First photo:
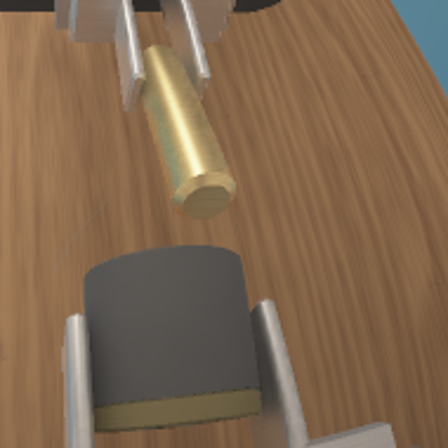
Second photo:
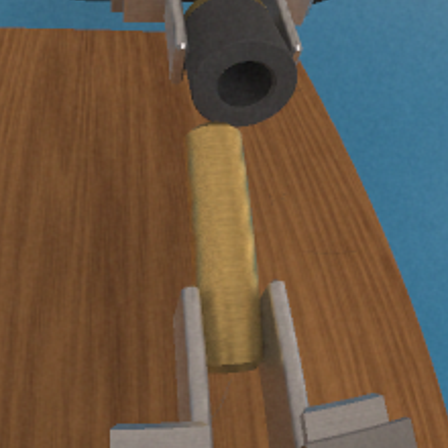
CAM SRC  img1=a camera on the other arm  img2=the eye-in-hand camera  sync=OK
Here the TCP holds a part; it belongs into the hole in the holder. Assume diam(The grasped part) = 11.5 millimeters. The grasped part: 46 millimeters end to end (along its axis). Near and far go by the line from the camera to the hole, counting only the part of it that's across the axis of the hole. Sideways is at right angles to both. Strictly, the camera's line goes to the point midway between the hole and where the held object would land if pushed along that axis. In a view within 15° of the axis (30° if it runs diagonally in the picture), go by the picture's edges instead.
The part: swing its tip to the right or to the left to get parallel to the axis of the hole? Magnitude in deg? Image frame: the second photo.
6° left
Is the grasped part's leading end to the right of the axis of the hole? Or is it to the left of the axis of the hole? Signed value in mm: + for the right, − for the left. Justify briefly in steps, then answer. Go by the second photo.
Tip at [211, 131], hole at [245, 87]
Gap along the axis ≈ 12.4 mm
Pushed straight in, it lands at [202, 92]
Its miss has a component of 42.8 px to the left
Scale that way ≈ 4.52 px/mm
Offset = 42.8 / 4.52 = 9.5 mm
=> -9.5
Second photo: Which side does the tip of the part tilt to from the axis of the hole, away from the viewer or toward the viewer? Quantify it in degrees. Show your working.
If it were straight, the part would be seen about 45° from end-on
It's seen about 63° from end-on
Its rear end leans 63 - 45 = 18° away from the viewer, so its tip points toward the viewer
=> 18° toward
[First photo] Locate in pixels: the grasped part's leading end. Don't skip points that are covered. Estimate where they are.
[206, 202]
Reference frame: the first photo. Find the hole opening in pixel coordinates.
[162, 272]
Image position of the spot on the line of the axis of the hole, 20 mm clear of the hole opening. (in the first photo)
[149, 161]
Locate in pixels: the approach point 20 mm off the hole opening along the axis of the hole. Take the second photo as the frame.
[267, 152]
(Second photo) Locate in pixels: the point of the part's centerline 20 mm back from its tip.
[221, 229]
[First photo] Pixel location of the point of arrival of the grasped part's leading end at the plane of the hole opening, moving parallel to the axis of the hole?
[217, 271]
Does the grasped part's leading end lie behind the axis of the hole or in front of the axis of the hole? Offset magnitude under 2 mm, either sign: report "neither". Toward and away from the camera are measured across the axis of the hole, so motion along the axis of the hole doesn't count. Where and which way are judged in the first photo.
behind
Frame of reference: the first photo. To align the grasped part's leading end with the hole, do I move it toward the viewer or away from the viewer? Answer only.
toward
